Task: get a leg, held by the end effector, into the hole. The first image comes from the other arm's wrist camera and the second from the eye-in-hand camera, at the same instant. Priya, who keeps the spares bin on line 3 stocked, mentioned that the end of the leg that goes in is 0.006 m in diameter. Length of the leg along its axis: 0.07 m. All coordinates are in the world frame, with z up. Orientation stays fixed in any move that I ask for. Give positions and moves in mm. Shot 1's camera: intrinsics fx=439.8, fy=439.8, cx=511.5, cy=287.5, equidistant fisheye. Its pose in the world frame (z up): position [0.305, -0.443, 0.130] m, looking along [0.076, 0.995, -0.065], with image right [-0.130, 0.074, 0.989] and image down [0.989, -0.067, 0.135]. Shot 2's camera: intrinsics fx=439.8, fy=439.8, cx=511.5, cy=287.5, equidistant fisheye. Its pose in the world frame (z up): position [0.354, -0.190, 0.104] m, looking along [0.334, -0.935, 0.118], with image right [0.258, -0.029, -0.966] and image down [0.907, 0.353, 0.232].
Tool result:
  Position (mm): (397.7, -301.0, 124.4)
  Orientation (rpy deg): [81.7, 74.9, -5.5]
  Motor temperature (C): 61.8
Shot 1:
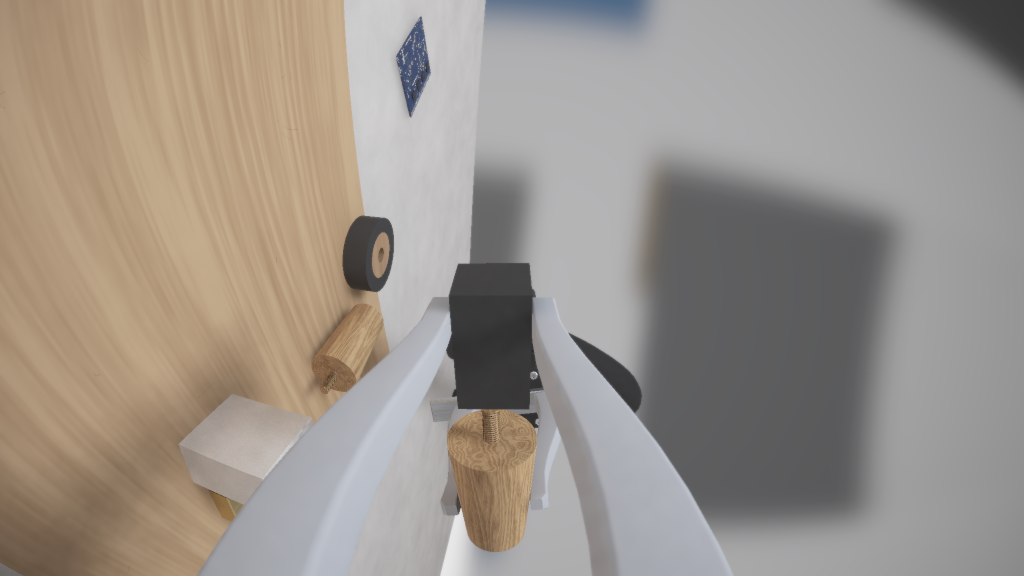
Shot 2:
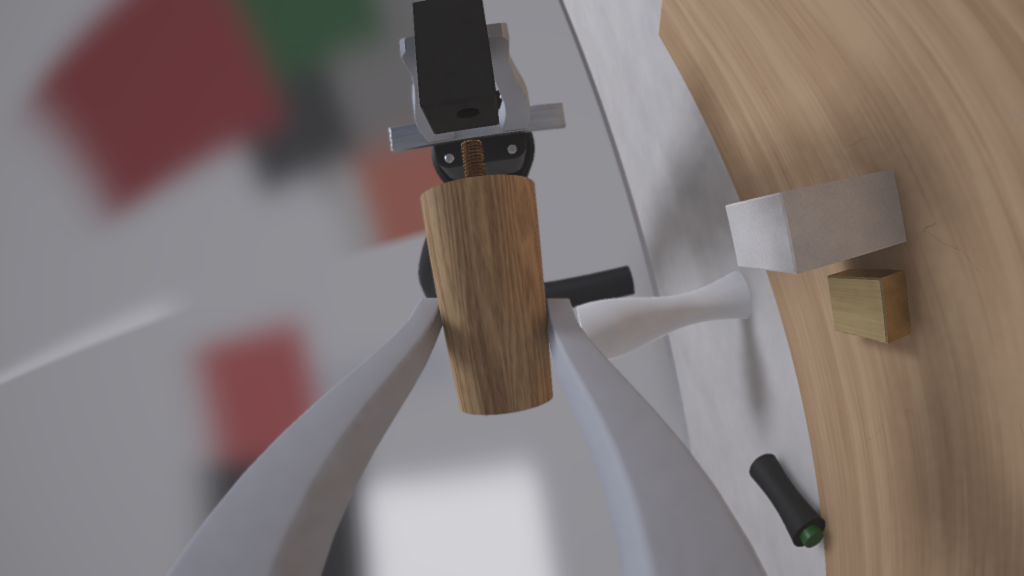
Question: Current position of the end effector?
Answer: (397.7, -301.0, 124.4)

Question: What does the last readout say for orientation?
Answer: [81.7, 74.9, -5.5]

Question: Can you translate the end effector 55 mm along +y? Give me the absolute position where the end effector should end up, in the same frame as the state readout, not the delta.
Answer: (397.7, -246.0, 124.4)

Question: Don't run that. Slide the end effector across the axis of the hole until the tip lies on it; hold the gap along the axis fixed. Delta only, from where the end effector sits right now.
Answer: (0.0, 0.0, -0.1)
